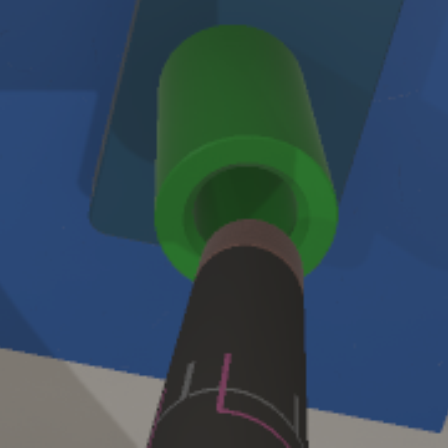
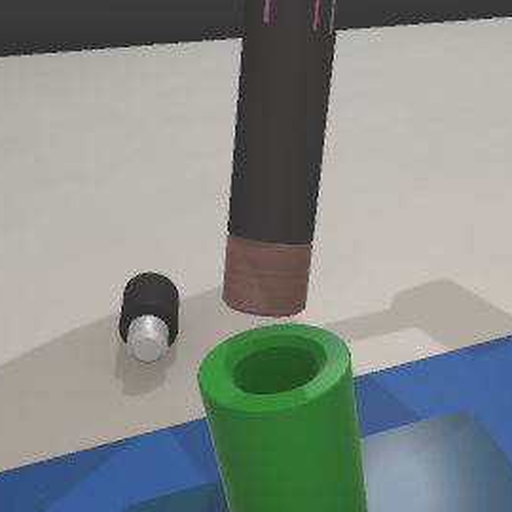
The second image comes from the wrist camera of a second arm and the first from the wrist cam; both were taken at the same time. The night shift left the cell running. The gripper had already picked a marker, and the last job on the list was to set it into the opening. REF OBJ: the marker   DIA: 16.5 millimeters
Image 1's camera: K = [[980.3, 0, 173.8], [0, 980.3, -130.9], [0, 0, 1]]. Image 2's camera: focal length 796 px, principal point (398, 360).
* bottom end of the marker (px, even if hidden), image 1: (251, 270)
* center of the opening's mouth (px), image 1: (246, 219)
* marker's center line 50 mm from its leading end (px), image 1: (231, 424)
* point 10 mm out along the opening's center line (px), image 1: (250, 255)
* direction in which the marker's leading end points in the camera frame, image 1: [0.12, 0.07, 0.99]
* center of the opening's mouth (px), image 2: (274, 362)
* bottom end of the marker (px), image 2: (264, 306)
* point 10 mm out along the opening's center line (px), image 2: (267, 321)
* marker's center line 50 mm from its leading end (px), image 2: (289, 39)
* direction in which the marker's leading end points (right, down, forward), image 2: [-0.14, 0.94, 0.30]
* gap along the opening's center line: 13.4 mm
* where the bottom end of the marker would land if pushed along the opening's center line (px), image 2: (273, 362)
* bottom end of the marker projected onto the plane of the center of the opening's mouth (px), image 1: (245, 219)

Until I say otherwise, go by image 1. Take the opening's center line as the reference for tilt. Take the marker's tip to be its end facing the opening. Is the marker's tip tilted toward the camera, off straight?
No.

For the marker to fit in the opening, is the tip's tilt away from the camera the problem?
Yes

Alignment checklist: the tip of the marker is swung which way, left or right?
right

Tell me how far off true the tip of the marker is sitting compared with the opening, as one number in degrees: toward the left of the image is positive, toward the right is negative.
-4.7°
